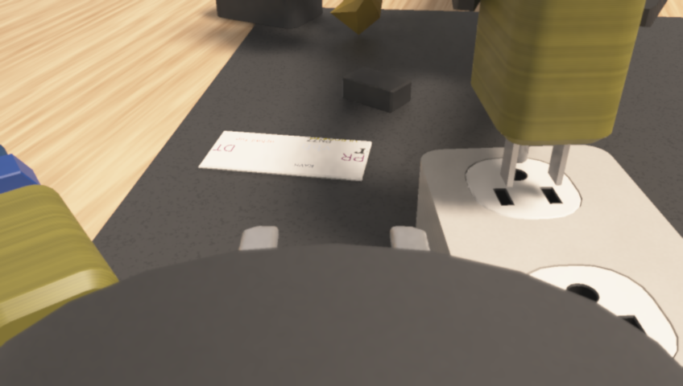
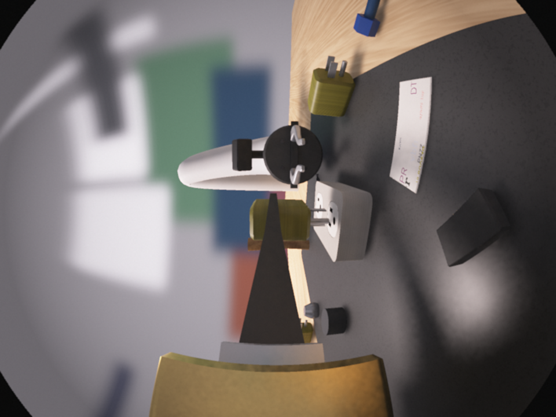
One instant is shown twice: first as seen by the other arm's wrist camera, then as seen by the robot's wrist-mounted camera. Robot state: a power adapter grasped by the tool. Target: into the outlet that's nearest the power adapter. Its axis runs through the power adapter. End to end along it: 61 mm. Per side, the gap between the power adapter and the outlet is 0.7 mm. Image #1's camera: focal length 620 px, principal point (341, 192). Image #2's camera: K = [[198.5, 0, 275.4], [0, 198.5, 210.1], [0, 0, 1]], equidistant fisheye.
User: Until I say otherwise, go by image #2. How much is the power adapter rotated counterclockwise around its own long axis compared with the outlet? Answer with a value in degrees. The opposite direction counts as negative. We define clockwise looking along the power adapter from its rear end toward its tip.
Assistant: 0

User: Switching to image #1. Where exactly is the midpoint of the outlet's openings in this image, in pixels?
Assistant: (521, 185)

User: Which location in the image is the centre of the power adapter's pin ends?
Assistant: (524, 170)

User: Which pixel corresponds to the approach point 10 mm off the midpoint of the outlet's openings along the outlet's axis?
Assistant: (527, 153)

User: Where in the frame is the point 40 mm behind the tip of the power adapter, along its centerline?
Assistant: (550, 22)

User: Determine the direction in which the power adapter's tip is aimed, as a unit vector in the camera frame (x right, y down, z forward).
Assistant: [0.01, 0.84, 0.54]

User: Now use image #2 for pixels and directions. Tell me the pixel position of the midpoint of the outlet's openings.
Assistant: (332, 219)

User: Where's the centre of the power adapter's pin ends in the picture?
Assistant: (326, 219)

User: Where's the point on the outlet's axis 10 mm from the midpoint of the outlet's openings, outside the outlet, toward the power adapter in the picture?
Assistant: (320, 218)

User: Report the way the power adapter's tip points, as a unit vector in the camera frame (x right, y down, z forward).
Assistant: [1.00, 0.01, 0.01]

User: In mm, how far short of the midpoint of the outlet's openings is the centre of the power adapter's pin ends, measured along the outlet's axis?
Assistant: 5 mm

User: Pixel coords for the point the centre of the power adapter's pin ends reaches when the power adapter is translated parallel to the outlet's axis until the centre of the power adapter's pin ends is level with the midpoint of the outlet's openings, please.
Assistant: (332, 219)

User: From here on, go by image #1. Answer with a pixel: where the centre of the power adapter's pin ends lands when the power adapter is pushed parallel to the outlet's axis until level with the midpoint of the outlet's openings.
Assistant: (521, 185)
